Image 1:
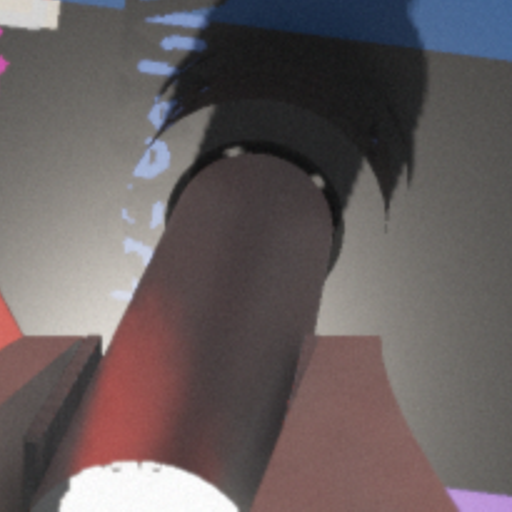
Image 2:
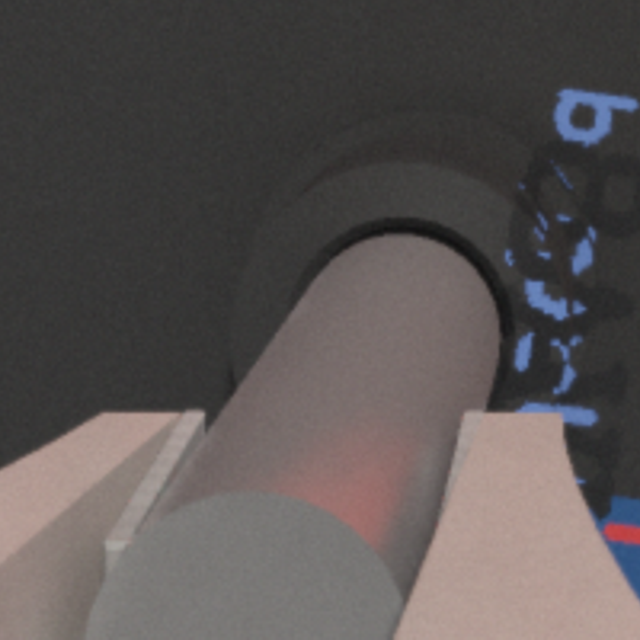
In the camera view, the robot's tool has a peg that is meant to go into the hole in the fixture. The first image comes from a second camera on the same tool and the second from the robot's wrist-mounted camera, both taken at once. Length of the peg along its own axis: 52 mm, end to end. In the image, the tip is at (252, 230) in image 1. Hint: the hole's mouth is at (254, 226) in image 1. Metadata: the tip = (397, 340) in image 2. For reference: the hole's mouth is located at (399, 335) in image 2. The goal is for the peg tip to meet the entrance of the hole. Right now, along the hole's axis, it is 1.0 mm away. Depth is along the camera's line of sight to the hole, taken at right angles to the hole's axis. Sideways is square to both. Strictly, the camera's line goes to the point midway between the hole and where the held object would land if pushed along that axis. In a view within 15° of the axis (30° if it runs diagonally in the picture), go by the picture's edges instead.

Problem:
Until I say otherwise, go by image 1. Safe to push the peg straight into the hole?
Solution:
Yes. It's lined up and straight, so slide it straight in.
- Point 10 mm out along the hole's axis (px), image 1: (239, 271)
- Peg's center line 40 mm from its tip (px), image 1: (174, 465)
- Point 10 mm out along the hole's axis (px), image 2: (380, 375)
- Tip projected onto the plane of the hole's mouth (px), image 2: (399, 336)
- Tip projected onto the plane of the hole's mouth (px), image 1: (254, 226)
